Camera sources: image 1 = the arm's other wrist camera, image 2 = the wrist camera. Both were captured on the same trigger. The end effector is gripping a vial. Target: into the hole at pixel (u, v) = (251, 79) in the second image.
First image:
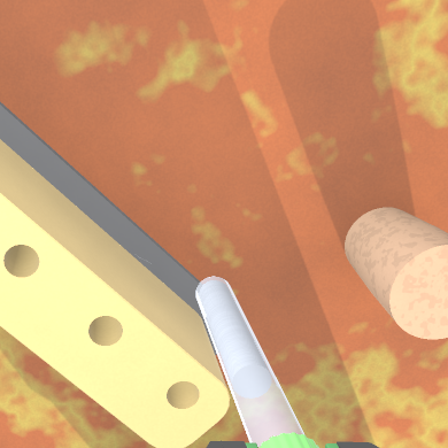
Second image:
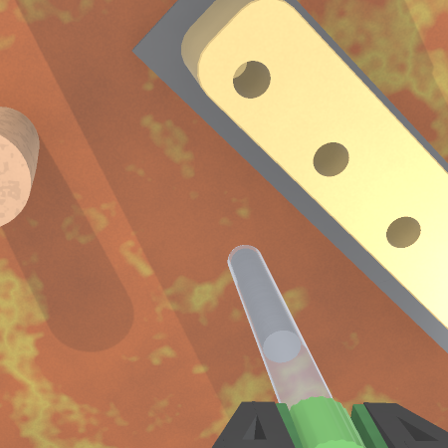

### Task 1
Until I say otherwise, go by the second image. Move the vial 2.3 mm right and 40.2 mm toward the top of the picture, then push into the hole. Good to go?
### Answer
Yes. It's already straight, so go ahead.
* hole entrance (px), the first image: (183, 395)
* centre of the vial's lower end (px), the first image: (212, 291)
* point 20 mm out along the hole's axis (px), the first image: (194, 442)
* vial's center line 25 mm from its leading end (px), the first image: (236, 347)
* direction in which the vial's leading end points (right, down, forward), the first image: [0.00, -0.35, 0.94]
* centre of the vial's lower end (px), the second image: (244, 258)
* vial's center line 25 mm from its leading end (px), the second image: (267, 313)
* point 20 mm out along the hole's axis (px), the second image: (270, 95)
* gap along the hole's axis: 16.7 mm
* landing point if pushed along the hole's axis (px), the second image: (232, 231)
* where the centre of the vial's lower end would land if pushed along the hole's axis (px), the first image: (200, 262)

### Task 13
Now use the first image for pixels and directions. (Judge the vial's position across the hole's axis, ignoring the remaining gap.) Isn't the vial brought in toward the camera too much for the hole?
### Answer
Yes

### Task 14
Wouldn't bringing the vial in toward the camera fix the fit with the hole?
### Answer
No
